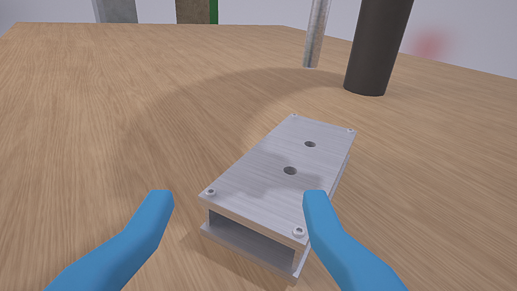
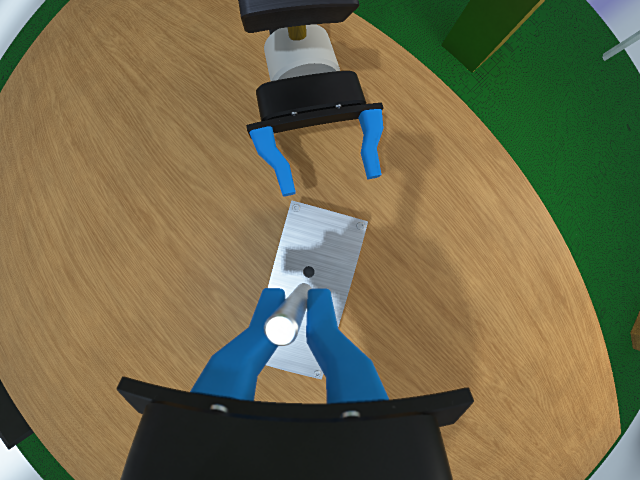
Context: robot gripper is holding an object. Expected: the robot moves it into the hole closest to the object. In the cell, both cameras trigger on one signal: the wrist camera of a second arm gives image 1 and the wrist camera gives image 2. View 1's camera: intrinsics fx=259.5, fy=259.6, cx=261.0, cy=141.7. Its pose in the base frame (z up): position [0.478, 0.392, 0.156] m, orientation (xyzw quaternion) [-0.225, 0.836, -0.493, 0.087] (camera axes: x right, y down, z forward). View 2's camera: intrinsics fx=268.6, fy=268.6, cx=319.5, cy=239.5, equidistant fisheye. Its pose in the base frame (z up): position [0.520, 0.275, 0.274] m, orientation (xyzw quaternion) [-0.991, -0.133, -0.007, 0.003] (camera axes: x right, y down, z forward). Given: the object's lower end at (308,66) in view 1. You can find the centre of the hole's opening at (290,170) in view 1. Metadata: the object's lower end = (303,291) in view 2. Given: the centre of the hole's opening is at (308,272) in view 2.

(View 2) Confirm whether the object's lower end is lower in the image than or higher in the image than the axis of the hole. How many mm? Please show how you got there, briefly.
Tip at (303,291), hole at (308,272)
Gap along the axis ≈ 71.3 mm
Pushed straight in, it lands at (307,275)
Its miss has a component of 3.2 px down in the image
Scale that way ≈ 1.19 px/mm
Offset = 3.2 / 1.19 = 2.7 mm
Answer: lower, 2.7 mm
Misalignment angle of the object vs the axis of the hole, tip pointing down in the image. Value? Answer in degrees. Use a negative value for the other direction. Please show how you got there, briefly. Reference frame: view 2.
Tip at (303,291)
50 mm back along its center line: (294,307)
If it were straight, that would be at (298,314)
The difference has a component of 6.6 px up in the image
At about 2.46 px/mm, that's 6.6 / 2.46 = 2.7 mm
Its back end leans asin(2.7 / 50) = 3° that way, so its tip points down in the image
Answer: 3
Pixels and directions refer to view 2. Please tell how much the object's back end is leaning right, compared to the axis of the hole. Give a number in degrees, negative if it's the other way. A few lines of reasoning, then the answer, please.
Tip at (303,291)
50 mm back along its center line: (294,307)
If it were straight, that would be at (298,314)
The difference has a component of 4.1 px left
At about 2.56 px/mm, that's 4.1 / 2.56 = 1.6 mm
Its back end leans asin(1.6 / 50) = 2° that way, so its tip points right
Answer: -2
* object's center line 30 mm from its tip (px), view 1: (320,8)
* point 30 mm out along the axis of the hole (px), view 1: (296,132)
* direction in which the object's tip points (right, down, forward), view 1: [-0.10, 0.83, 0.55]
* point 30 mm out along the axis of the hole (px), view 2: (307,276)
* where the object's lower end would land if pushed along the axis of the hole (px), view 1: (291,168)
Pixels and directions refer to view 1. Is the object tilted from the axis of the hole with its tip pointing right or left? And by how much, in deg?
left, 2°
